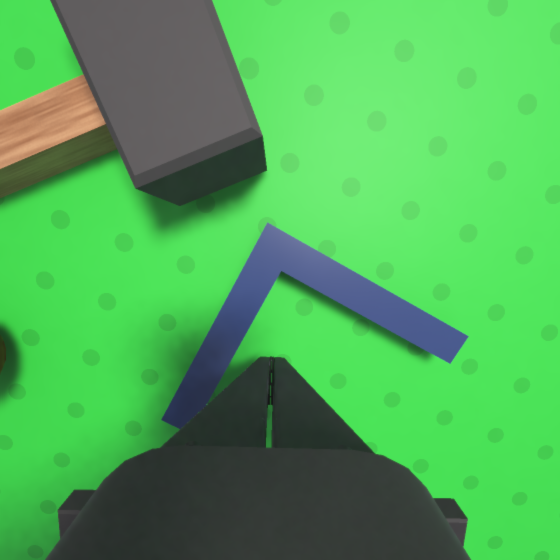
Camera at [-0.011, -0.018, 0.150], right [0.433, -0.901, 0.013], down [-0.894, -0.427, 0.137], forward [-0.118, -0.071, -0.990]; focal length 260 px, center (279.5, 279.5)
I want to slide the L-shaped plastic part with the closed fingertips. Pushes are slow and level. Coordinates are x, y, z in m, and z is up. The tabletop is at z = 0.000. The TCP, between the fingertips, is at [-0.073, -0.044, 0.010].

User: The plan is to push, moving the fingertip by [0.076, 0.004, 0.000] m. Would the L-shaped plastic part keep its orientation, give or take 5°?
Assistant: Yes
